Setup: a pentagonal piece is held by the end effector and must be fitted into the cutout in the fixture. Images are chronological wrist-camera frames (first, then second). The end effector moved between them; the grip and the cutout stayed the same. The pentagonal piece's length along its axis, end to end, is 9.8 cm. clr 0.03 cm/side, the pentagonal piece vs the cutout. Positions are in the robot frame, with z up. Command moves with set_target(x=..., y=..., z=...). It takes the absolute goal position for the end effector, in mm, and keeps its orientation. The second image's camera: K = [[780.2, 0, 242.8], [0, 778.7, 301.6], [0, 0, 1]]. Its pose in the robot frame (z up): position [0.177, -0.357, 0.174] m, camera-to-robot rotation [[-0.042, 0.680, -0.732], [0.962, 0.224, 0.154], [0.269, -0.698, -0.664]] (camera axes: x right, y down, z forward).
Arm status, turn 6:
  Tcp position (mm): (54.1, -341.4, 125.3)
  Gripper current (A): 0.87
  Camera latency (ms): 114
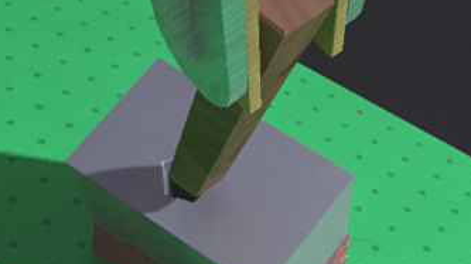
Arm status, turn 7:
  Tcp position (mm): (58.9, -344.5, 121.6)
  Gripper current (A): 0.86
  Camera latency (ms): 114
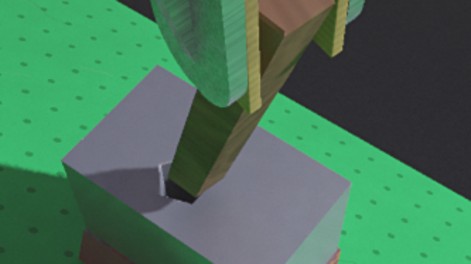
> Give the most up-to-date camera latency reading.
114 ms

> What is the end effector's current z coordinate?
121.6 mm

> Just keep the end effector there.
set_target(x=58.9, y=-344.5, z=121.6)
